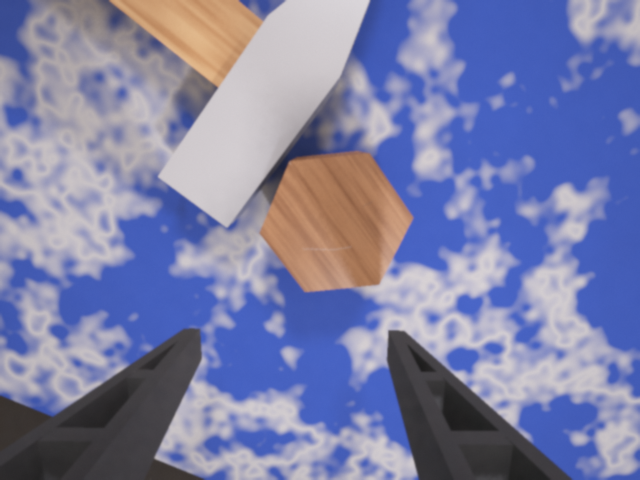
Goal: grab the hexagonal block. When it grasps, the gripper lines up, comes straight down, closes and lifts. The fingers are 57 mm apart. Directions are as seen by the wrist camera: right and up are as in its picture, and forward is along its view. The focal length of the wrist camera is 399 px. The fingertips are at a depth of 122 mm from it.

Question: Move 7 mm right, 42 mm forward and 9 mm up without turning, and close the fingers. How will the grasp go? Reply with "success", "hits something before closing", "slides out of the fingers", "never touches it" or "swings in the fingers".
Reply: never touches it

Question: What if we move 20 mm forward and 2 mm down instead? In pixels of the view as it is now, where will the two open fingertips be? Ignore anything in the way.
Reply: [217, 333] and [378, 335]
